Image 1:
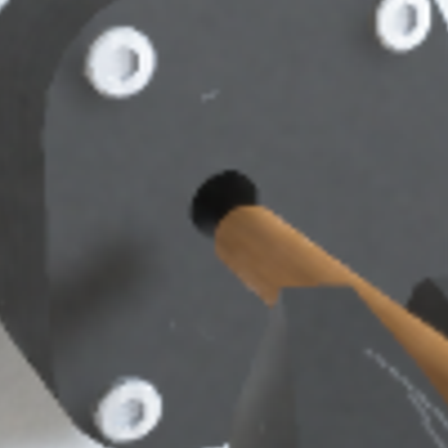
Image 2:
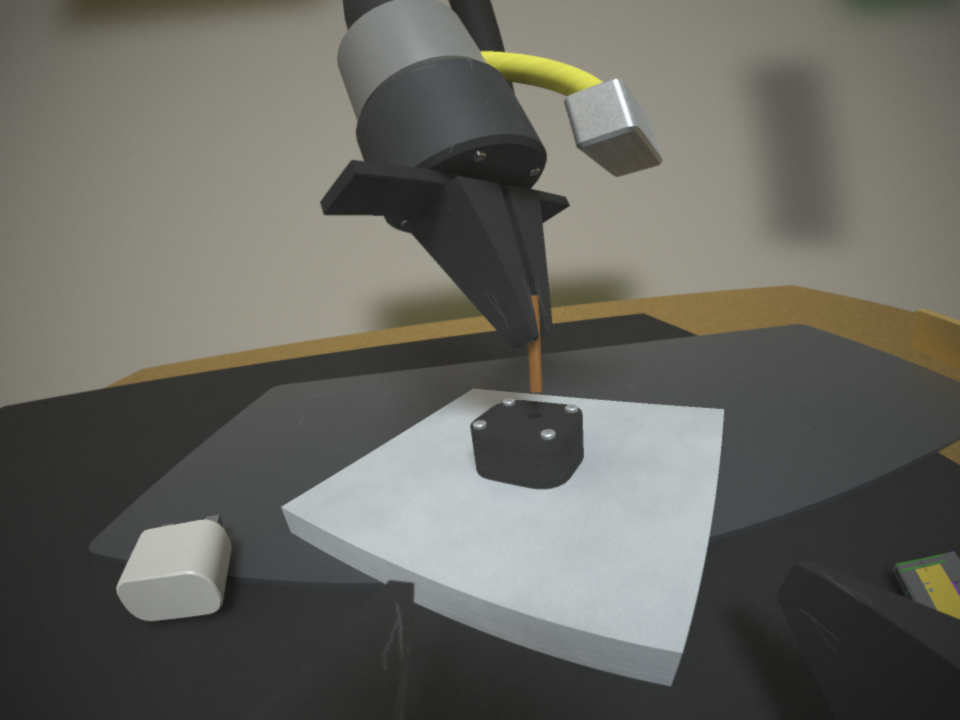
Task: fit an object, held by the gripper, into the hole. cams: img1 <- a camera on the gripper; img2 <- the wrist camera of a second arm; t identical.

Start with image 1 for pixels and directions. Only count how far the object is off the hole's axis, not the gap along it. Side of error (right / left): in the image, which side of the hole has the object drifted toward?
Left
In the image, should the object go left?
No
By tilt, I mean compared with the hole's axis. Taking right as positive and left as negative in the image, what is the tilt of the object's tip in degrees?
5°
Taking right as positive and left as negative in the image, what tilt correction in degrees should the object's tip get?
-5°
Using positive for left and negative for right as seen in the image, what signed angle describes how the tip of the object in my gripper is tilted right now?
-5°
